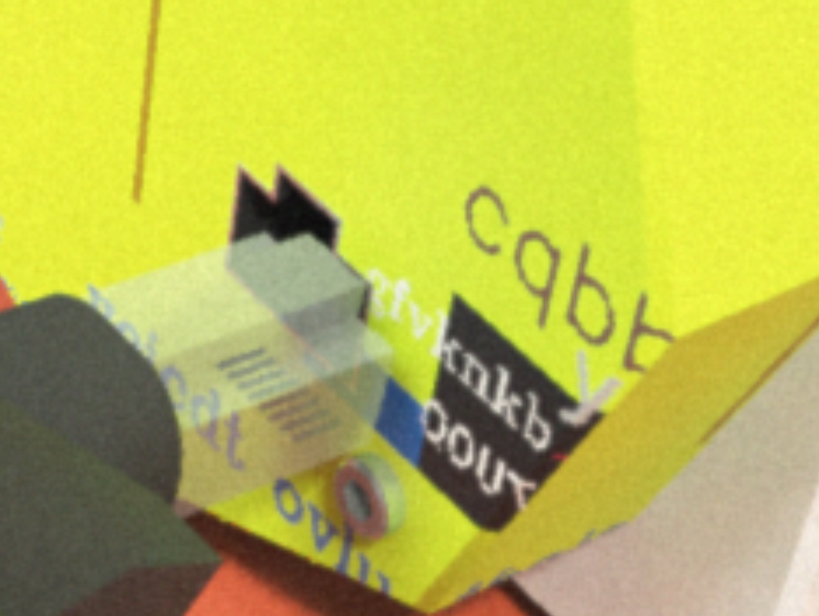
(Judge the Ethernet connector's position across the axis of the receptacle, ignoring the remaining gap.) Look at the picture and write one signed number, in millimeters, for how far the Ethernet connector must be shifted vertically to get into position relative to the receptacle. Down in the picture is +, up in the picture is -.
-3.6 mm
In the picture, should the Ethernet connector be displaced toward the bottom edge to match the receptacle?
No
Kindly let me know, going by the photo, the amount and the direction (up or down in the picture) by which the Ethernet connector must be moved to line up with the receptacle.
Up, 3.6 mm
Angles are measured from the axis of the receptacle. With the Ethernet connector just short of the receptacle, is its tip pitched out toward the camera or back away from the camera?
Back away from the camera
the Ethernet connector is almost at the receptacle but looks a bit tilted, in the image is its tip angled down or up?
its tip is angled down.
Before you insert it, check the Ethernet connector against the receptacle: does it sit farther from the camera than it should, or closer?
Closer
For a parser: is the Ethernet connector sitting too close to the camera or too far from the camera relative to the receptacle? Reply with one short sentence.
It is too close to the camera.
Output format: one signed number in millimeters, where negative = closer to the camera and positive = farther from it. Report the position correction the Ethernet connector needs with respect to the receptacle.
3.1
